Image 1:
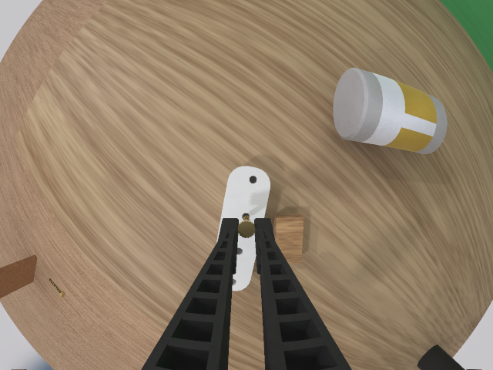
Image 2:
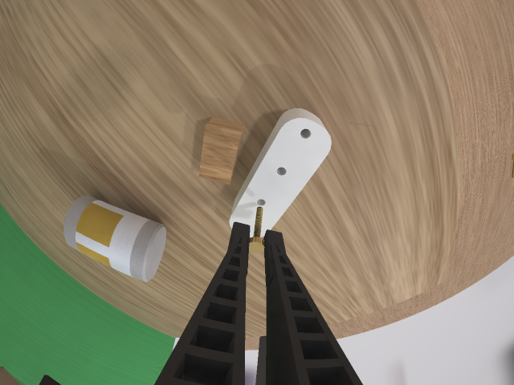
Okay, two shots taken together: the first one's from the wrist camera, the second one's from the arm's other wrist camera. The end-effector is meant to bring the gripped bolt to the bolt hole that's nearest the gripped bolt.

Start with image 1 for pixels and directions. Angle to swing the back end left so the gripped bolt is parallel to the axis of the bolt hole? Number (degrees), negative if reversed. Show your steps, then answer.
Tip at (246, 217)
30 mm back along its center line: (246, 228)
If it were straight, that would be at (246, 228)
The difference has a component of 0.1 px right
At about 1.85 px/mm, that's 0.1 / 1.85 = 0.1 mm
Its back end leans asin(0.1 / 30) = 0° that way
So: 0
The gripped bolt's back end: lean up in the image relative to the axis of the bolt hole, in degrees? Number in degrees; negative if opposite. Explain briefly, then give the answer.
Tip at (246, 217)
30 mm back along its center line: (246, 228)
If it were straight, that would be at (246, 228)
The difference has a component of 0.3 px down in the image
At about 1.79 px/mm, that's 0.3 / 1.79 = 0.2 mm
Its back end leans asin(0.2 / 30) = 0° that way
So: 0
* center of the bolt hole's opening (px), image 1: (246, 216)
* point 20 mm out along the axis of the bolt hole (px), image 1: (245, 222)
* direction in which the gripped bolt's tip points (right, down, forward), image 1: [0.00, -0.04, 1.00]
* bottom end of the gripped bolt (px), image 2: (259, 208)
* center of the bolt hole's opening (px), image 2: (261, 202)
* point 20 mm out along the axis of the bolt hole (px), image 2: (258, 224)
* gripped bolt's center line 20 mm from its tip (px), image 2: (257, 231)
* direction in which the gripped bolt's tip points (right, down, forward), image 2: [0.08, -0.59, 0.80]
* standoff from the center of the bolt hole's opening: 5.6 mm
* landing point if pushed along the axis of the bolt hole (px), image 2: (260, 202)
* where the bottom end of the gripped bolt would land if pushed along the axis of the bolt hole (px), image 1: (246, 216)
